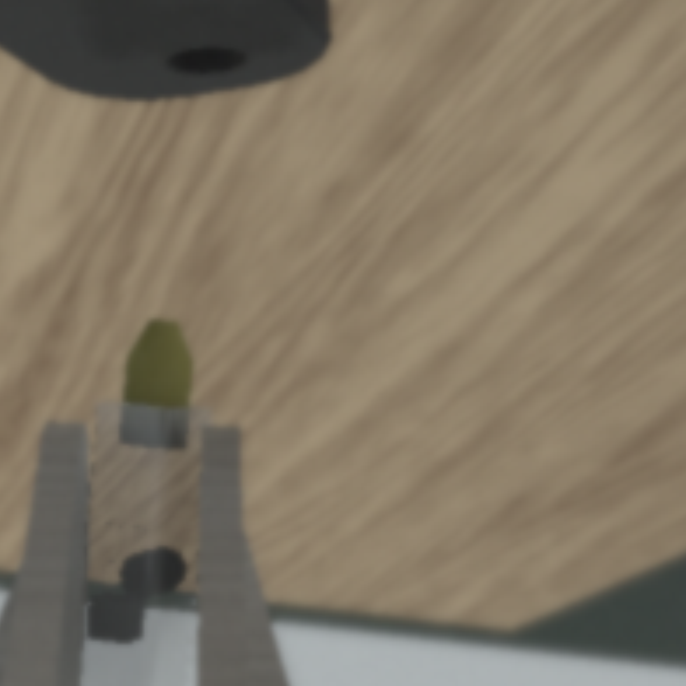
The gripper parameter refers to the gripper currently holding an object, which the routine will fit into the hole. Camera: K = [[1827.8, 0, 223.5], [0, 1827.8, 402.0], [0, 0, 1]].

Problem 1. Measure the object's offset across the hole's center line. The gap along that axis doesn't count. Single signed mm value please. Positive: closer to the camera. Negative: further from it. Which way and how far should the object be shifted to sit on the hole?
2.9
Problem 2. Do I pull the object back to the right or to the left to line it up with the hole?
right
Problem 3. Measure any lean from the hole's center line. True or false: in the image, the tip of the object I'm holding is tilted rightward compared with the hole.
True
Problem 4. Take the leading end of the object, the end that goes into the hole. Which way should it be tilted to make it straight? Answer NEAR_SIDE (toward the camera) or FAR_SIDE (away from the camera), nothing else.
FAR_SIDE
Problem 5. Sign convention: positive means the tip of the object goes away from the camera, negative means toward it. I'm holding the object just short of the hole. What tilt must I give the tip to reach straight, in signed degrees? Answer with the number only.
12
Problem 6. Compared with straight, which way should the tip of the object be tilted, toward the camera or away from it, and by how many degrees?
Away from the camera, 12°
